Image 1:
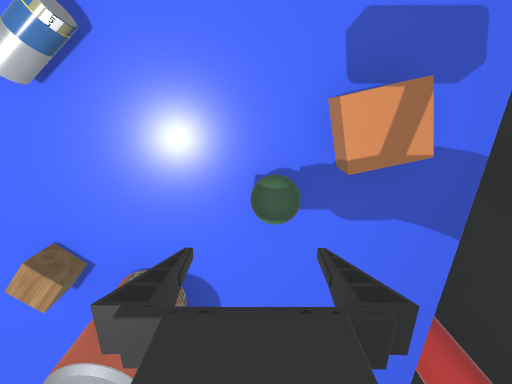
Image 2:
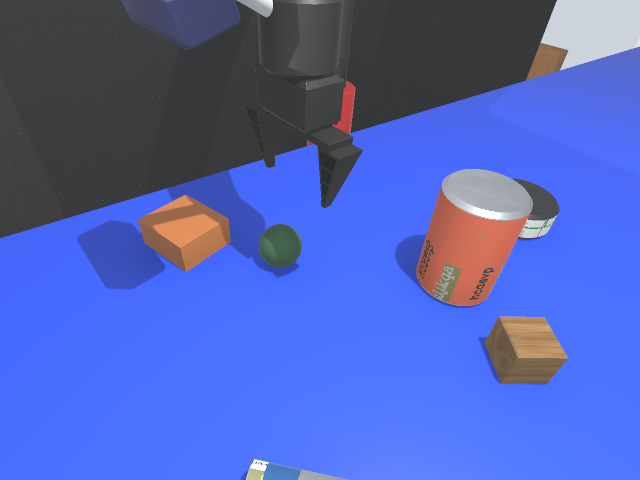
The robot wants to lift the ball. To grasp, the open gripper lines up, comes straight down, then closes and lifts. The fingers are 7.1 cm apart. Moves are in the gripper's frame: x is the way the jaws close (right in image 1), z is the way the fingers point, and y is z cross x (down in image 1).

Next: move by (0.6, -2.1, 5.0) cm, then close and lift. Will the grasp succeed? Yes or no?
No

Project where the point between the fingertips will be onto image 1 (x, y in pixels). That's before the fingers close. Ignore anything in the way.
(264, 191)

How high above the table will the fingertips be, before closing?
5.0 cm

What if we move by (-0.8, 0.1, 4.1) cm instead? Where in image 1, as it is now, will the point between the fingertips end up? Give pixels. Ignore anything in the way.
(244, 223)

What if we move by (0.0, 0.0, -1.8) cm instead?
(255, 271)

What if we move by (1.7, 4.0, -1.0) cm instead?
(283, 322)

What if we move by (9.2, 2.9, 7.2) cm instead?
(360, 237)
